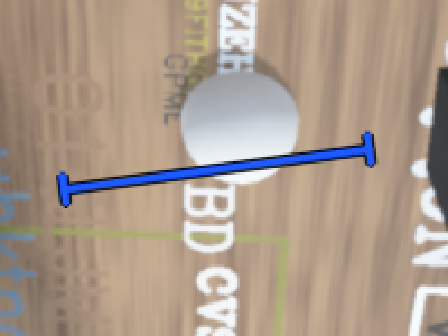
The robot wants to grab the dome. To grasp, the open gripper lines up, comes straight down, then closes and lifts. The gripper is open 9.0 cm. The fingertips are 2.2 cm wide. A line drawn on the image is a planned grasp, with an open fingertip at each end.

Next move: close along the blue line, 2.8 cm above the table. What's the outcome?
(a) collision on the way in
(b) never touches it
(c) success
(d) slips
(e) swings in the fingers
b
